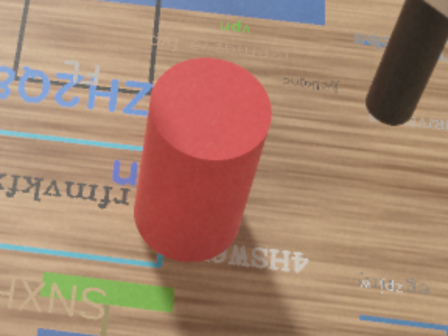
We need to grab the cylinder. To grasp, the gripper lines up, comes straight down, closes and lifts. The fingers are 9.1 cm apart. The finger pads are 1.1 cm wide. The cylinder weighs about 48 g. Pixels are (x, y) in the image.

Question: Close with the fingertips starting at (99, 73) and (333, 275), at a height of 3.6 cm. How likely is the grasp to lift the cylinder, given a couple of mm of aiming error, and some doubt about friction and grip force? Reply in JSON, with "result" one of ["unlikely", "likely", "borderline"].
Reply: {"result": "likely"}
